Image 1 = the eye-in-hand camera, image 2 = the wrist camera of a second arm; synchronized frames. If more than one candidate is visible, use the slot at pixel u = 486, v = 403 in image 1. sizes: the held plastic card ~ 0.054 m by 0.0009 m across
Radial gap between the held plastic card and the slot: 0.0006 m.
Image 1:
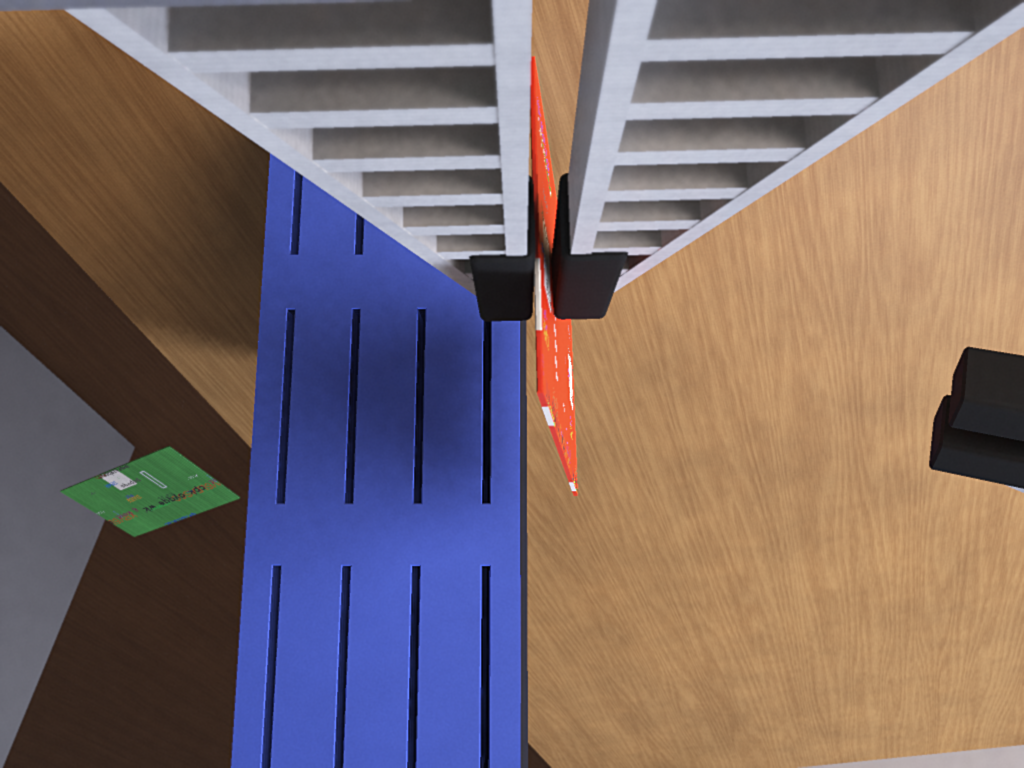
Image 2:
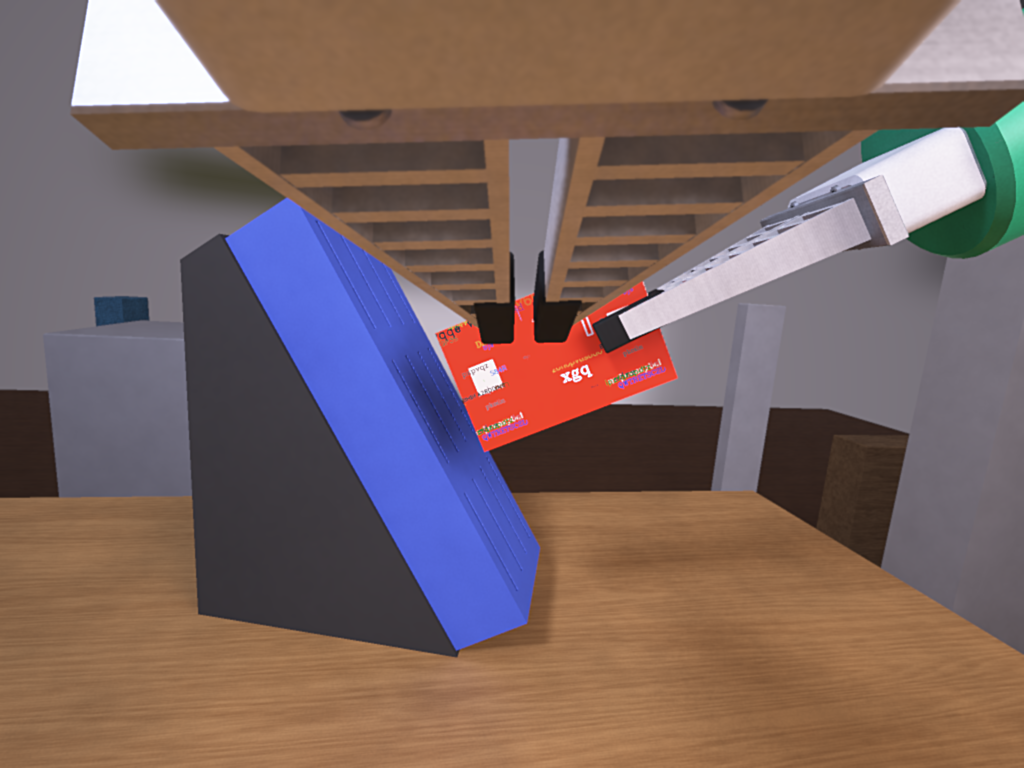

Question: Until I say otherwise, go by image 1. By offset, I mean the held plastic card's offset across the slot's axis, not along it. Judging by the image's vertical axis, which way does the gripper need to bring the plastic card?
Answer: Up
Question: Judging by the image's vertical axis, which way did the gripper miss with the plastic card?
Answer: Down
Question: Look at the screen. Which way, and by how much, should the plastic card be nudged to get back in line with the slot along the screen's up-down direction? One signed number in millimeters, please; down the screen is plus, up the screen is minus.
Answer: -0.7 mm
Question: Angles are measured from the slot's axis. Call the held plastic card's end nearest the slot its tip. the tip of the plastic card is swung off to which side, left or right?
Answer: right
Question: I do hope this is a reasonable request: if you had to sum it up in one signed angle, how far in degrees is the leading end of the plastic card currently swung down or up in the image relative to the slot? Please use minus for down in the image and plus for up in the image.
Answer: -5.9°
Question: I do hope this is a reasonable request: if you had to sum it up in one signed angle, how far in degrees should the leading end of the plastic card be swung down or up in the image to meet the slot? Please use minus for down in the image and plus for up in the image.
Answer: +5.9°
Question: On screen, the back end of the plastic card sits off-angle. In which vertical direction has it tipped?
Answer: Up
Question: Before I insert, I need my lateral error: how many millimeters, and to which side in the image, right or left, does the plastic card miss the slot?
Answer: 22.0 mm, right
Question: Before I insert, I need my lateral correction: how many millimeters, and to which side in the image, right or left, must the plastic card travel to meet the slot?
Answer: 22.0 mm, left
